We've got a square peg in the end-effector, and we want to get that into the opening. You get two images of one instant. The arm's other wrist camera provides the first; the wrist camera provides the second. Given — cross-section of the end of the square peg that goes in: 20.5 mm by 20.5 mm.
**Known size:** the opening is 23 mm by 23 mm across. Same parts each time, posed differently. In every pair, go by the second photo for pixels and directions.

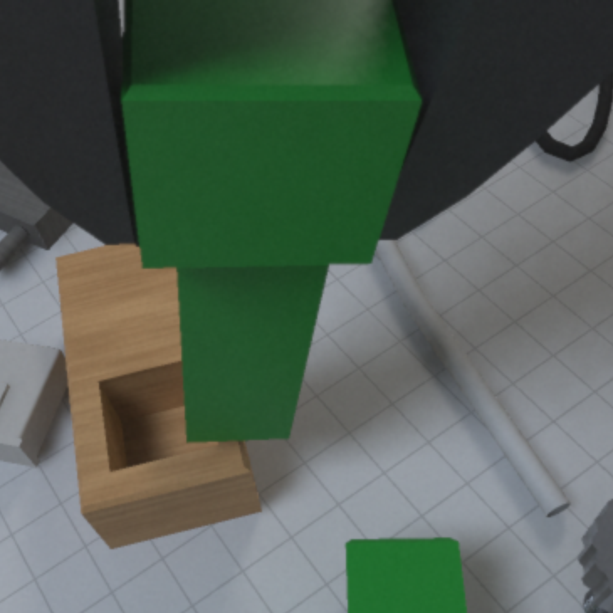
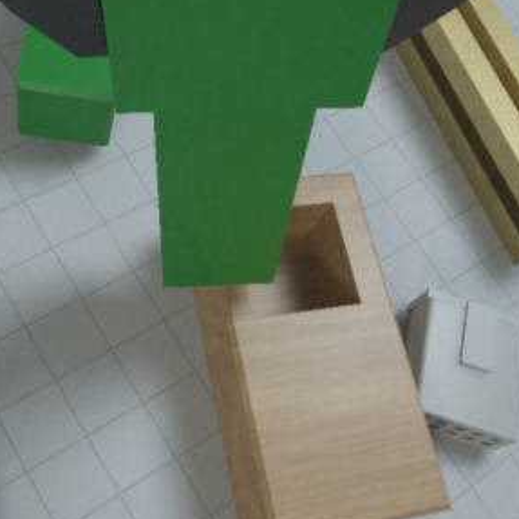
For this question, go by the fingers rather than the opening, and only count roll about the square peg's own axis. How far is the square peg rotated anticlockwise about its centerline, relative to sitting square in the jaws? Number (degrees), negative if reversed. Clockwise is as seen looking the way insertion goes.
0
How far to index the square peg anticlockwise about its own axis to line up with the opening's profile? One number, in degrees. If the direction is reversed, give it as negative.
8
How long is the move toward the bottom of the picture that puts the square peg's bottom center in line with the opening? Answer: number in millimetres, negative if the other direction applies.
0.4

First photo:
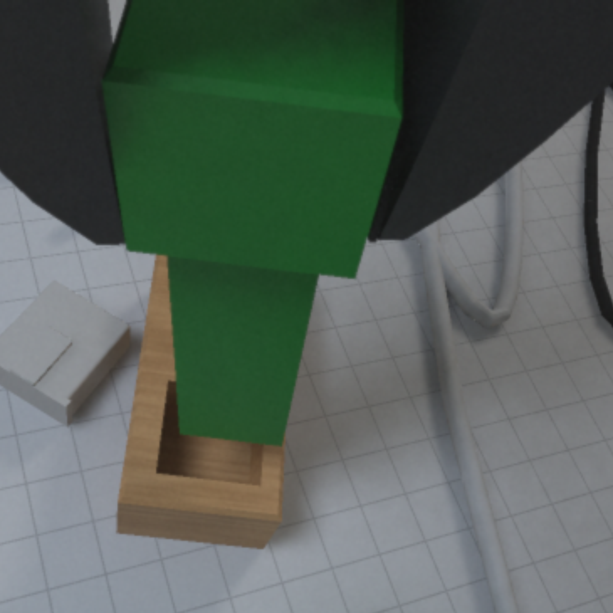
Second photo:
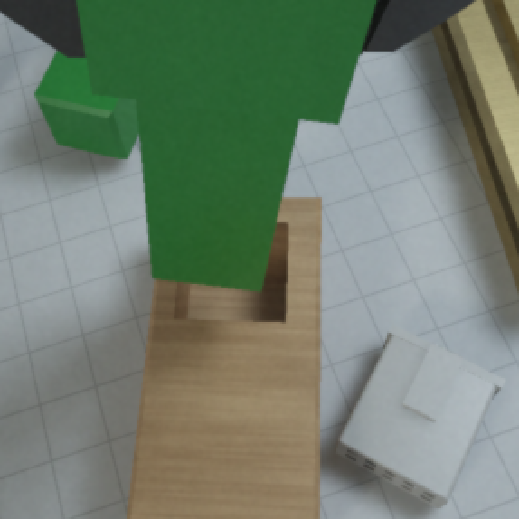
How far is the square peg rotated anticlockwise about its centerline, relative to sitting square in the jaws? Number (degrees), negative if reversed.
-10
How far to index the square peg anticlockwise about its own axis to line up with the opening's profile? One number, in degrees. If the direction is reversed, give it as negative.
3
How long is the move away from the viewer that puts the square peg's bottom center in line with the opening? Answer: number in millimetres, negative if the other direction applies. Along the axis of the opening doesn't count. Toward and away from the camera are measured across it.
0.3

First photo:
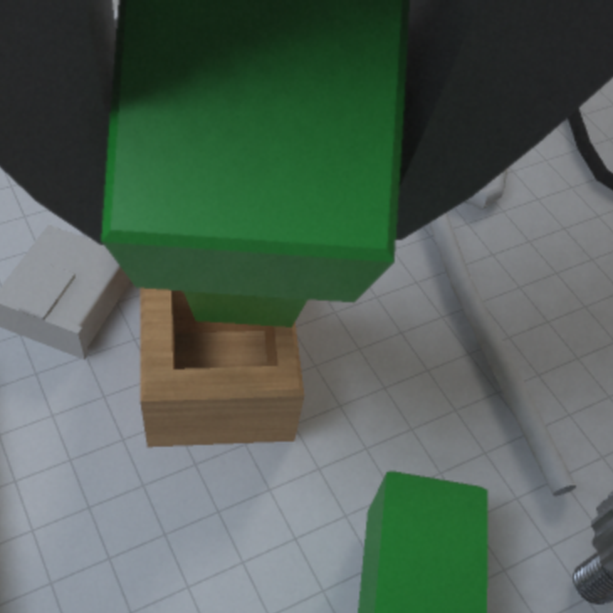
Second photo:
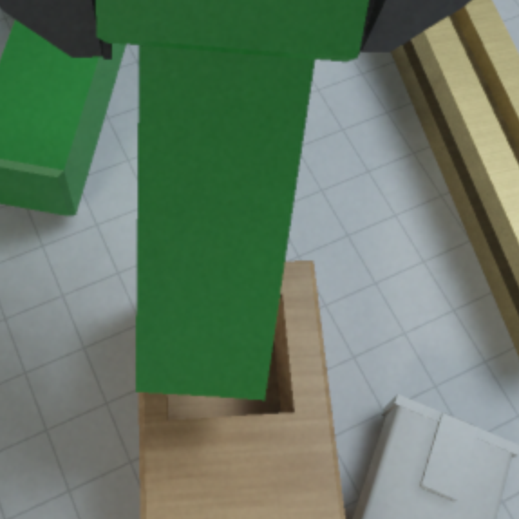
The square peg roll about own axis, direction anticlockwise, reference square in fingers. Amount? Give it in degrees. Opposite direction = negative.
-6
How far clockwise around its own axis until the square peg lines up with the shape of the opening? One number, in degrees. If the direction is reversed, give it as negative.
-7
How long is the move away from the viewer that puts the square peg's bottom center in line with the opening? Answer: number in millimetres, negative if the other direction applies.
4.3

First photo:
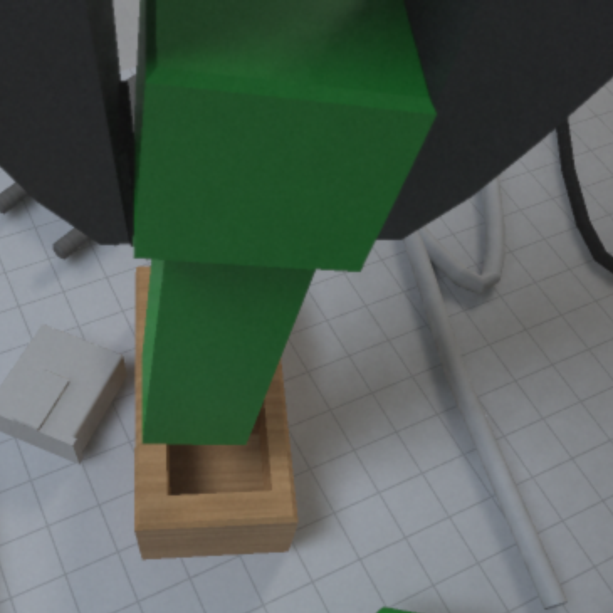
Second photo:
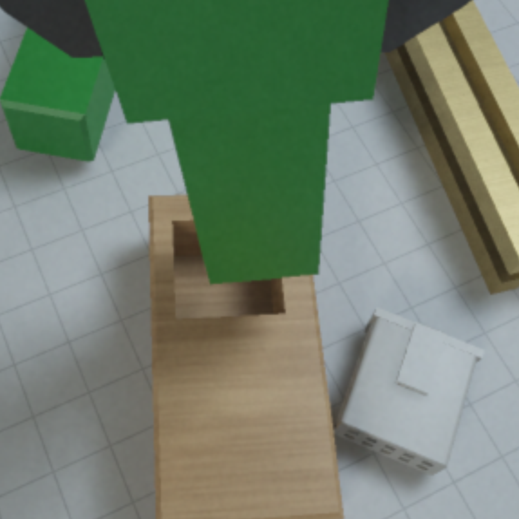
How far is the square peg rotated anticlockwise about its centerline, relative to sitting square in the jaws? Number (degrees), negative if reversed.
0
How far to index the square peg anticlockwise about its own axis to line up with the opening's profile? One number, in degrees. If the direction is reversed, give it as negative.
0
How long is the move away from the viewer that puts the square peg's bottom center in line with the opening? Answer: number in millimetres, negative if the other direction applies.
0.3

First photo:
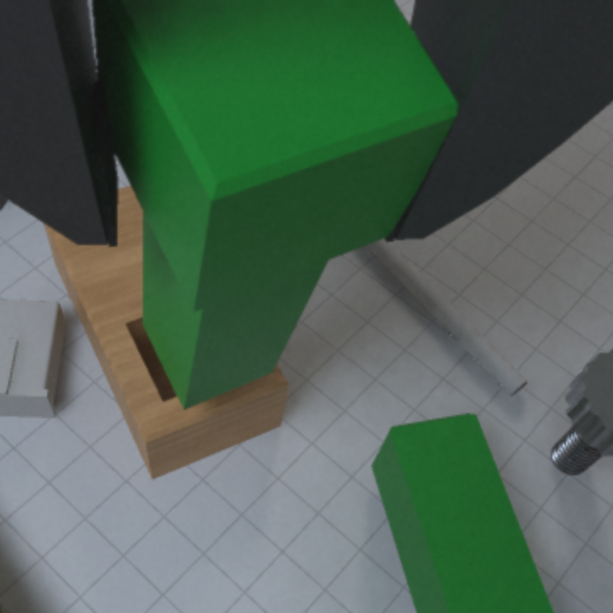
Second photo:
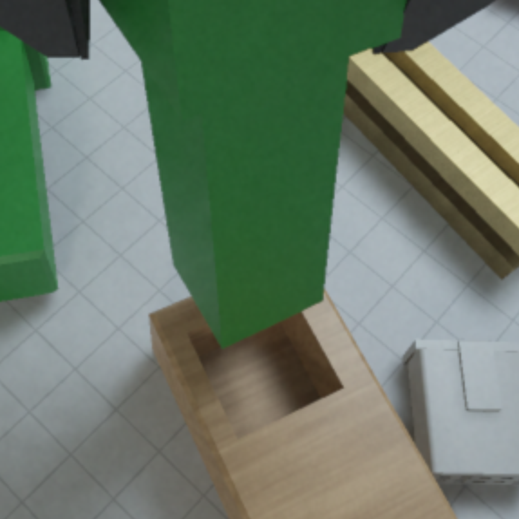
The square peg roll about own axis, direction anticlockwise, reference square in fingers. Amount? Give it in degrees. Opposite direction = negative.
23
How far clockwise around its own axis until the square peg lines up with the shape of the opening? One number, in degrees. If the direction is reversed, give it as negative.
1
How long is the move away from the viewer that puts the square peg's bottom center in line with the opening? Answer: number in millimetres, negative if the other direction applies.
-8.6

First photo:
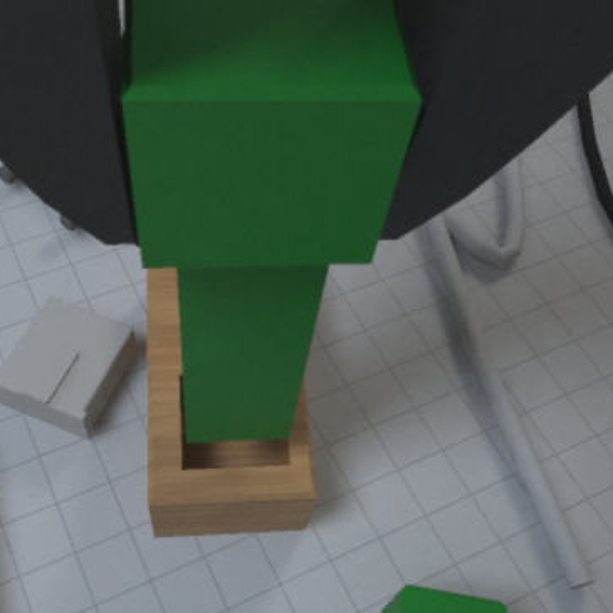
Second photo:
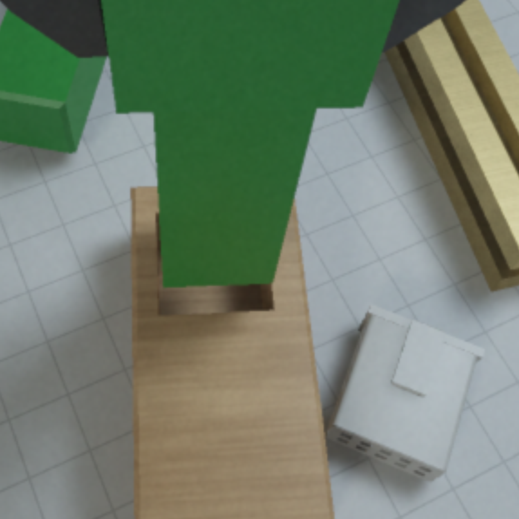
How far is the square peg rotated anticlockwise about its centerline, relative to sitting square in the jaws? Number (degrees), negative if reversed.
0
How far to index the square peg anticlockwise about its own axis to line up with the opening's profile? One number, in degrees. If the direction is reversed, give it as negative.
0
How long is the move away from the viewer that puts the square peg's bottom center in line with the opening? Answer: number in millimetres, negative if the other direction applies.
0.0
